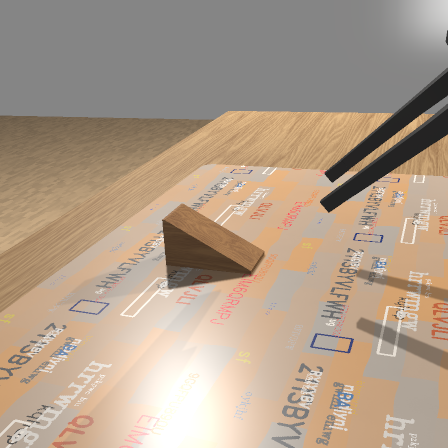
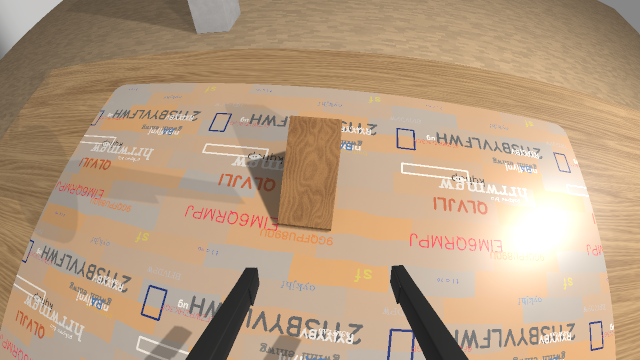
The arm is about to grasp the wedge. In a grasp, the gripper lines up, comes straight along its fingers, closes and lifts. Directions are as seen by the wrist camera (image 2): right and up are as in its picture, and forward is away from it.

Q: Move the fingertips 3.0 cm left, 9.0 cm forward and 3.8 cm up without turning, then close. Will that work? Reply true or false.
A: false

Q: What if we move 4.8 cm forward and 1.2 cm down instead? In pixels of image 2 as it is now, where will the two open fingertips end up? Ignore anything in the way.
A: (273, 271) and (373, 270)

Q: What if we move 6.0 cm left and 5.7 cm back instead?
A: (84, 302) and (239, 326)
